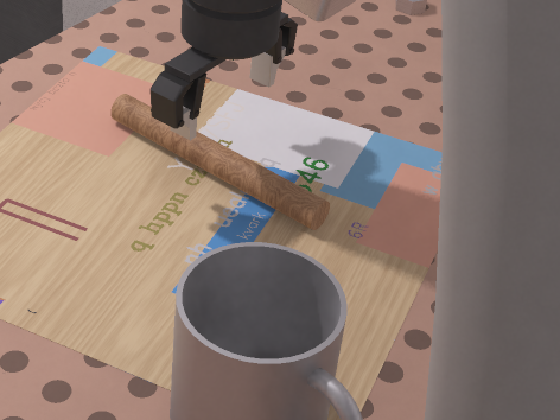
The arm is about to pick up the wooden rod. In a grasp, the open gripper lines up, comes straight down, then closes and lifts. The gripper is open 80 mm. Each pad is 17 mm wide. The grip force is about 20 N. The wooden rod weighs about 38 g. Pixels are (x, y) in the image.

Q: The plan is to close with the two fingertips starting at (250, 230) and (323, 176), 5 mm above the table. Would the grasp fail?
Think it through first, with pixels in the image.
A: Way in: clear.
The fingers overlap it by 17 mm from their tips.
Width at the pads: 20 mm
Once gripped, the pads press on it head-on.
Weight: about 38 g
Center of mass: (214, 158), 63 mm horizontally from the middle of where it's gripped
The pads can hold that.
Answer: No
